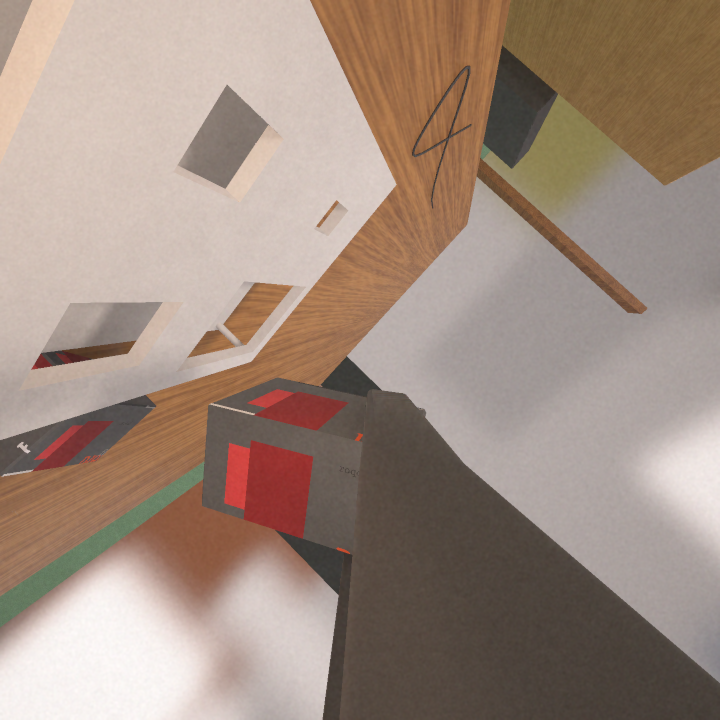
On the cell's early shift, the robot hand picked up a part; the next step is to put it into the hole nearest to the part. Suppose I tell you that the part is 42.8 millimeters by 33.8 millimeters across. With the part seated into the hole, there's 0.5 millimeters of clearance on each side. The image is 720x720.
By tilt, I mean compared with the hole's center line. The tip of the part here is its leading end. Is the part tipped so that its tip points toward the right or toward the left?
Its tip points toward the left.

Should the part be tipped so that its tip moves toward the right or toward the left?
Its tip should move toward the right.

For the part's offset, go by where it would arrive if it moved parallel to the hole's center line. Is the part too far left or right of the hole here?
right

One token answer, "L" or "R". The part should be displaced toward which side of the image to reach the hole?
L

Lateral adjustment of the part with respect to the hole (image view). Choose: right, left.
Left

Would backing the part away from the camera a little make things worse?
Yes

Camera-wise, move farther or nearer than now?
Nearer

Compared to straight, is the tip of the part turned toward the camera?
No

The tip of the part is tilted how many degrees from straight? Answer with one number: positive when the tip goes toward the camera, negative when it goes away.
-24°

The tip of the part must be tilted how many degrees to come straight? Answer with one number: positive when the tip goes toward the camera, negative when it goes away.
+24°
